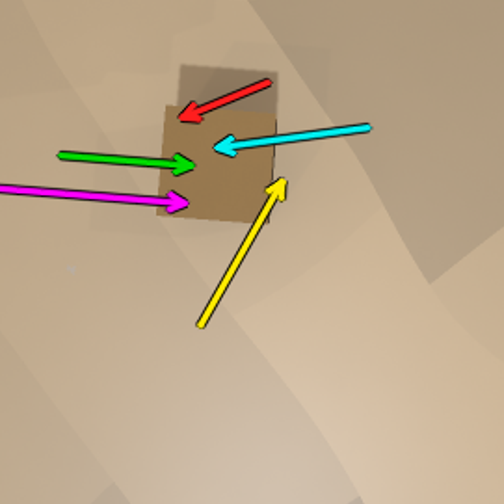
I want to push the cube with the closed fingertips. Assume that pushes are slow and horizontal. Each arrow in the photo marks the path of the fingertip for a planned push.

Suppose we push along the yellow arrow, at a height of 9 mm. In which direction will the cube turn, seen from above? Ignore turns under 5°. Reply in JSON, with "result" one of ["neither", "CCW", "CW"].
{"result": "CCW"}
